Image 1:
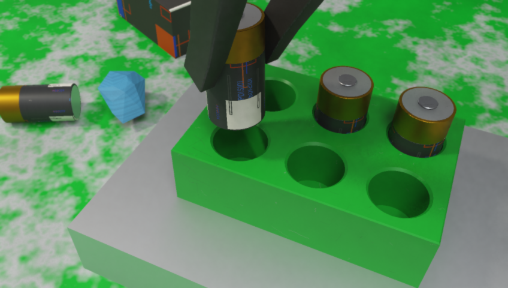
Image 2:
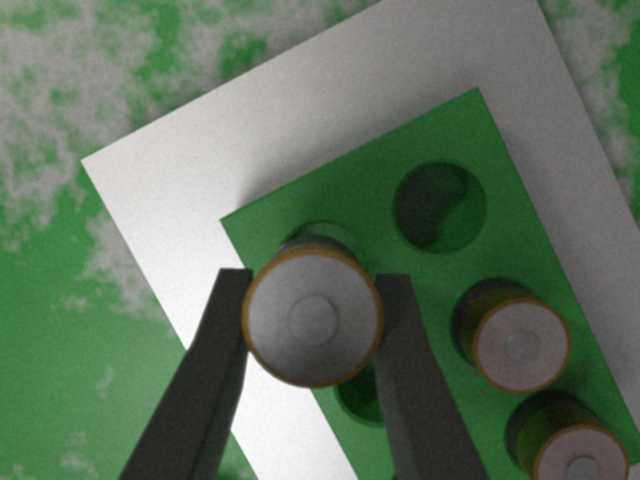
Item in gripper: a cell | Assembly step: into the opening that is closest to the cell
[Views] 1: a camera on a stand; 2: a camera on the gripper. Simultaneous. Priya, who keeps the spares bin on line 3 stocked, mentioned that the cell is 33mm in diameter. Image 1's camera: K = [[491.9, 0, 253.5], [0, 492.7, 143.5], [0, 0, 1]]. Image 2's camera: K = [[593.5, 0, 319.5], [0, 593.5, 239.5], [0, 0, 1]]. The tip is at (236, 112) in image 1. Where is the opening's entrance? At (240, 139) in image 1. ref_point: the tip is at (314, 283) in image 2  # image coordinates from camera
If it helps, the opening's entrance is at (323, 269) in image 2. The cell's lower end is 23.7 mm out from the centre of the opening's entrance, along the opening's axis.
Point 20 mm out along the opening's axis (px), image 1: (240, 114)
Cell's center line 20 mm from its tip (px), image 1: (235, 83)
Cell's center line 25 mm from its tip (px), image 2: (313, 295)
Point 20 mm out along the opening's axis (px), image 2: (323, 280)
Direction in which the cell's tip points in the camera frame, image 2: [0.00, -0.06, 1.00]
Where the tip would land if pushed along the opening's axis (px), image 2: (314, 270)
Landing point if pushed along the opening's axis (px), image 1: (236, 141)
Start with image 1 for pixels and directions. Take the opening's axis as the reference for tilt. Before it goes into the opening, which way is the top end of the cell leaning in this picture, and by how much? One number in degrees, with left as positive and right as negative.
2°
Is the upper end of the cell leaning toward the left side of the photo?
Yes
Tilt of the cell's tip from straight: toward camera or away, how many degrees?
Toward, 3°
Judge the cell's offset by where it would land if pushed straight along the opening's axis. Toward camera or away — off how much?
2.2 mm toward the camera.
